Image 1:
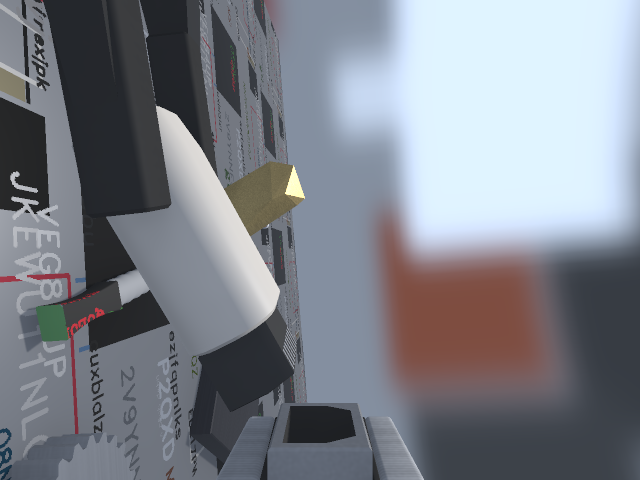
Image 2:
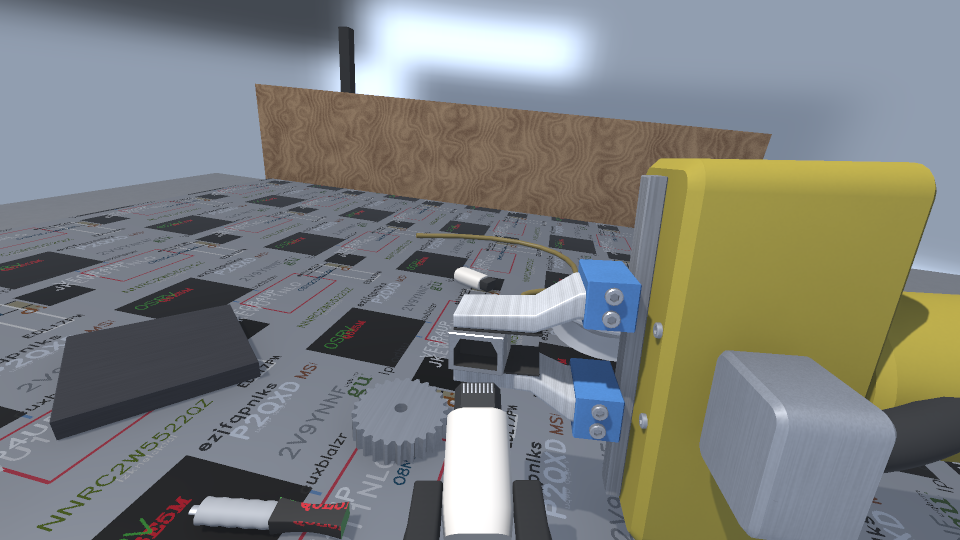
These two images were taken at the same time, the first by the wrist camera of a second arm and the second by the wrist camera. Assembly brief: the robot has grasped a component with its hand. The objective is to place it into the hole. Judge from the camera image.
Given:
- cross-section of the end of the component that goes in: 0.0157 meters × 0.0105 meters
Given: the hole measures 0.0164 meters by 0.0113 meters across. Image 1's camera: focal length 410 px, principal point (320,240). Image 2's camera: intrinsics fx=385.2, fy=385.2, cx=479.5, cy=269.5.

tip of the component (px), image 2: (477,389)
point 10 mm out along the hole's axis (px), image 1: (319,362)
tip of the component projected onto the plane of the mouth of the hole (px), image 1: (267,429)
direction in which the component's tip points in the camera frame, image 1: [0.46, 0.88, 0.14]
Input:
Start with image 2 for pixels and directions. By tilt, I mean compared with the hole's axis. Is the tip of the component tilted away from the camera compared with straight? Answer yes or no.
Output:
no
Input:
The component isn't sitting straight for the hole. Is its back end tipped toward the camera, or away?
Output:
Away
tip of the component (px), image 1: (268,372)
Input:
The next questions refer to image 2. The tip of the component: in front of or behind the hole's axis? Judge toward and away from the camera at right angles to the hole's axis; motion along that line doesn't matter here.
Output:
behind
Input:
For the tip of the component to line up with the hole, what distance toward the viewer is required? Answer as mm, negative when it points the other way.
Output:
7
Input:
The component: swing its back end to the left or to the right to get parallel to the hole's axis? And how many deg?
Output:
left, 19°
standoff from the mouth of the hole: 9 mm
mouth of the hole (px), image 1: (319,422)
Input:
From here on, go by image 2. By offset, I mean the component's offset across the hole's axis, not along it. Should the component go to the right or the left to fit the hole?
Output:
It should go to the left.
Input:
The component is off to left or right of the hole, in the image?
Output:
Right
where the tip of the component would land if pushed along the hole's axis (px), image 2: (482,376)
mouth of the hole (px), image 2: (475,354)
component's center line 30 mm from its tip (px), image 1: (175,210)
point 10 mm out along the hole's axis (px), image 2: (468,368)
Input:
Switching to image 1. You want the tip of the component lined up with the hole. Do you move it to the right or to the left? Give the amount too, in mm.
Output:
right, 9 mm
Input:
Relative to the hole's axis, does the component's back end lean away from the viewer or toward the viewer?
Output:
toward
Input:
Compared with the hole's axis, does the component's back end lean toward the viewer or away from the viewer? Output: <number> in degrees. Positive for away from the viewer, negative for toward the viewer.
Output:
-11
